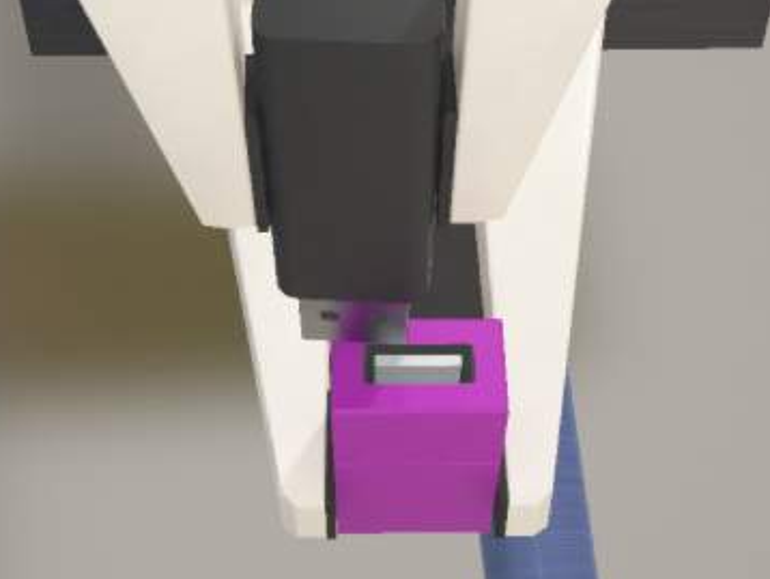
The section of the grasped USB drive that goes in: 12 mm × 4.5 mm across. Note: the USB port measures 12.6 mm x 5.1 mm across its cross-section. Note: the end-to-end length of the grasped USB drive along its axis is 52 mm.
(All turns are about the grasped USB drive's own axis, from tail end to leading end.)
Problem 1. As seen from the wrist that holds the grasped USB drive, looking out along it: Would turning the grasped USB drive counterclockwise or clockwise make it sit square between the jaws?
Counterclockwise
